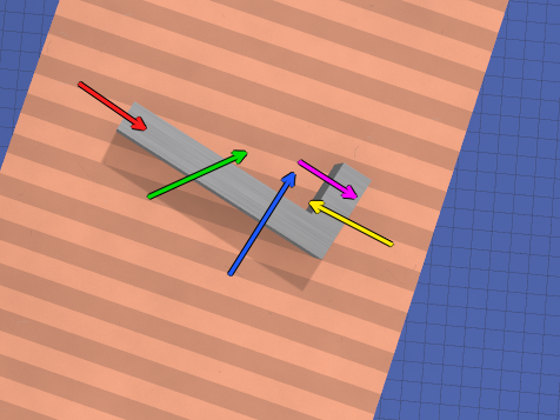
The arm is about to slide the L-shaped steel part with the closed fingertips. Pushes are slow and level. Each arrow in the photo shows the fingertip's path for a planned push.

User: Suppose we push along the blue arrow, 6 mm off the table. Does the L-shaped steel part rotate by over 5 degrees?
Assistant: Yes.
